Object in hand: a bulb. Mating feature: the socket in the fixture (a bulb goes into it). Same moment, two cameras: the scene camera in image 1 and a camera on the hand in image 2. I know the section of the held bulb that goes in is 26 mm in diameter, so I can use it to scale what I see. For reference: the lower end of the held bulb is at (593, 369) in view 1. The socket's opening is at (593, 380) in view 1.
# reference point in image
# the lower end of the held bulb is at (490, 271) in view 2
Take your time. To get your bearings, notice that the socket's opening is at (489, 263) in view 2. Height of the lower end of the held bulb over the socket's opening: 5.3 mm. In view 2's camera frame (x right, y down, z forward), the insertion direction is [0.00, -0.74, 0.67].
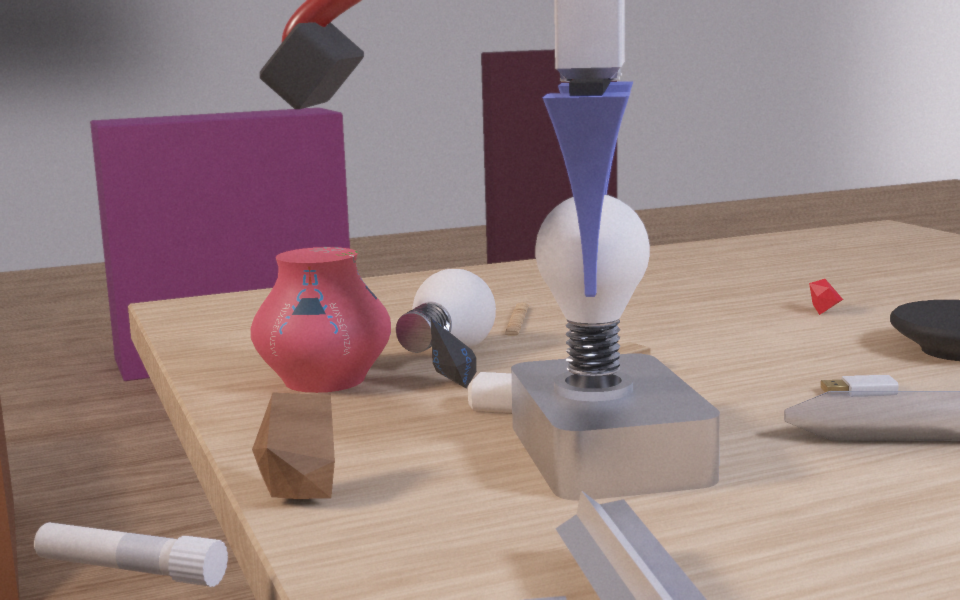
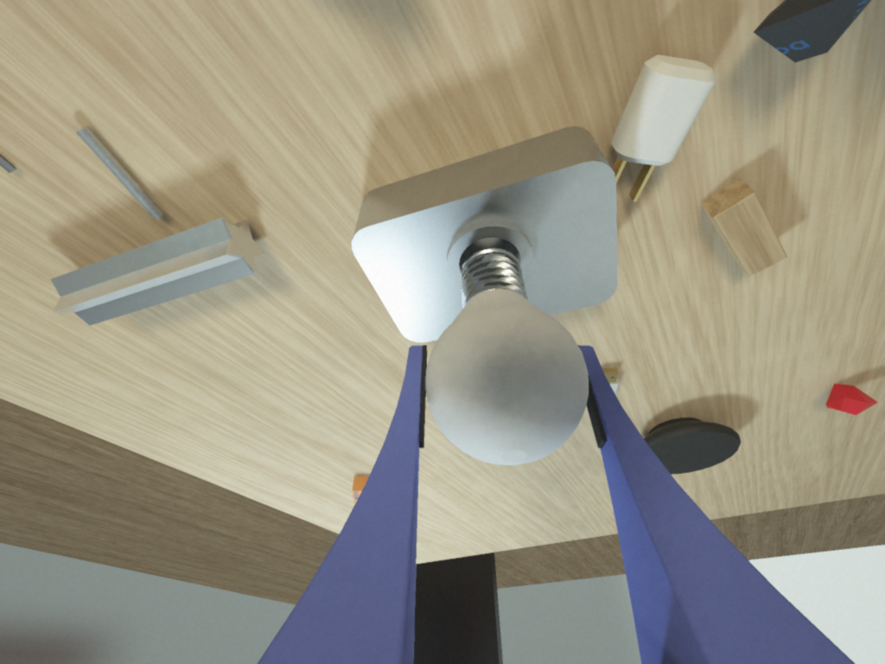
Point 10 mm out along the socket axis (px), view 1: (593, 359)
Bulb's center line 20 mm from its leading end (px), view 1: (592, 328)
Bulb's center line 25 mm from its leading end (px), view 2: (495, 312)
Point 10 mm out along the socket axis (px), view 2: (491, 278)
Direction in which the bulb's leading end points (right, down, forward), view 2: [0.00, -0.74, 0.67]
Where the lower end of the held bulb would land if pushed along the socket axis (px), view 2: (489, 263)
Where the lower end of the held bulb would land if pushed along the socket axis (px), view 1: (593, 380)
